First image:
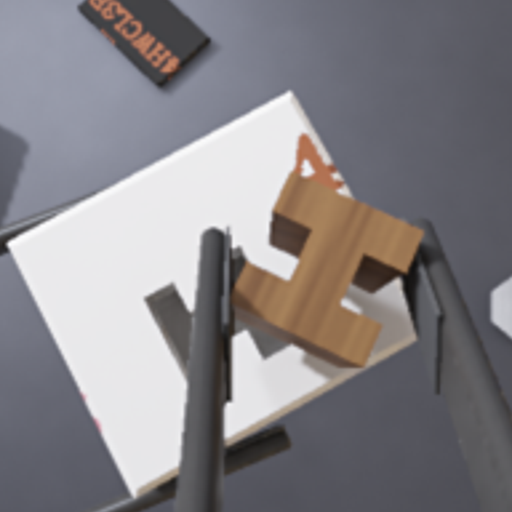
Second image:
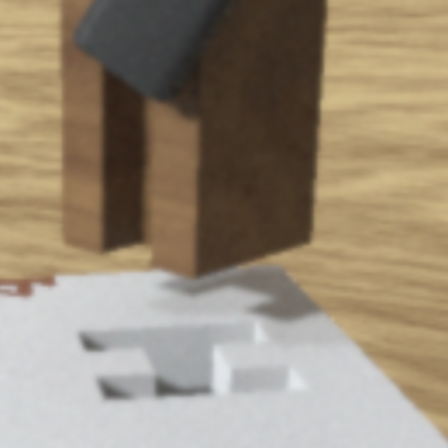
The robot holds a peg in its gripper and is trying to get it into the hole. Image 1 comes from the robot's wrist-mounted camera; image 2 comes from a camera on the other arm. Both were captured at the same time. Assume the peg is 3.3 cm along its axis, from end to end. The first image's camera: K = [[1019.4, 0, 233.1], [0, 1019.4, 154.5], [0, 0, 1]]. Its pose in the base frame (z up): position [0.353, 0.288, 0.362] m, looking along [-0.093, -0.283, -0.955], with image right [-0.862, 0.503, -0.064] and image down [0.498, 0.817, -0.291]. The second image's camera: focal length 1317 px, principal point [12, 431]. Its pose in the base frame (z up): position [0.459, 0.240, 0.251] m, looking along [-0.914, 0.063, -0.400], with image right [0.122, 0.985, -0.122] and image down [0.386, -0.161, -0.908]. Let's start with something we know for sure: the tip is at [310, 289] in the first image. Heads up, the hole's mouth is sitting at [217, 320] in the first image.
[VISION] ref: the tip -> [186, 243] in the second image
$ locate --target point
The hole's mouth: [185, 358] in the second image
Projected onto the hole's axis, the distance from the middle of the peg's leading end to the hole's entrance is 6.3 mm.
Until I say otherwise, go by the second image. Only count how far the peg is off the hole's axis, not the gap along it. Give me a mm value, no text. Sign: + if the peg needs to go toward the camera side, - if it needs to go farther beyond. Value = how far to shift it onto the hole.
14

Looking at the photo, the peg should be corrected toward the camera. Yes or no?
Yes

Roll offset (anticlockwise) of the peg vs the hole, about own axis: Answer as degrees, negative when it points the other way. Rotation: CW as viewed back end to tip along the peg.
36

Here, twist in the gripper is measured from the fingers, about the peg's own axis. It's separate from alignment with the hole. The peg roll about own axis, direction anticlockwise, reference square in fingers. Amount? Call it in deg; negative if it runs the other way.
-28
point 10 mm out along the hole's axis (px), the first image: [214, 317]
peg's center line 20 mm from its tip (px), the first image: [319, 277]
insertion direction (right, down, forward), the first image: [0.03, 0.21, 0.98]
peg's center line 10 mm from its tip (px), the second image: [189, 138]
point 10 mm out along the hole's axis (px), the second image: [188, 247]
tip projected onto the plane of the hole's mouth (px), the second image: [184, 306]
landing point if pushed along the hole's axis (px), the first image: [308, 292]

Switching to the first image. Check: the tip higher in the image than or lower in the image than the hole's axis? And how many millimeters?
4 mm higher

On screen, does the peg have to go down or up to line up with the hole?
Down

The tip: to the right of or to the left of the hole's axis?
right

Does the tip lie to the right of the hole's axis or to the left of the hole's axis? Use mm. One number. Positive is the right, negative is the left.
14
